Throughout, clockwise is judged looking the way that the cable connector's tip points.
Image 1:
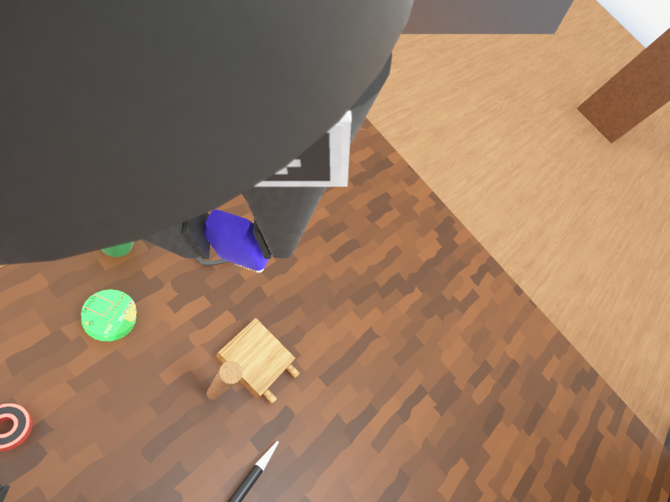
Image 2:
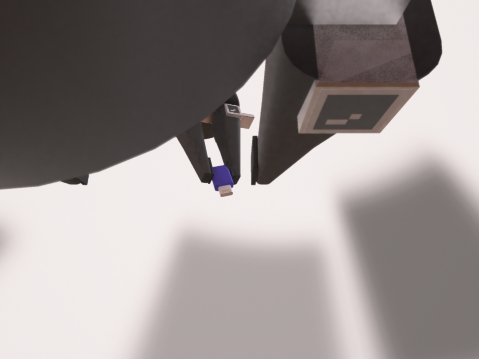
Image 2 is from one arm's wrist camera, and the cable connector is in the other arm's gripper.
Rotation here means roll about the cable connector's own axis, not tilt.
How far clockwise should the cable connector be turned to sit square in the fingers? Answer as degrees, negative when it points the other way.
-19
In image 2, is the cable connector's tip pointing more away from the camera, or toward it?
Toward
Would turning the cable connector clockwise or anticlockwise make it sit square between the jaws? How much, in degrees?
Anticlockwise, 19°
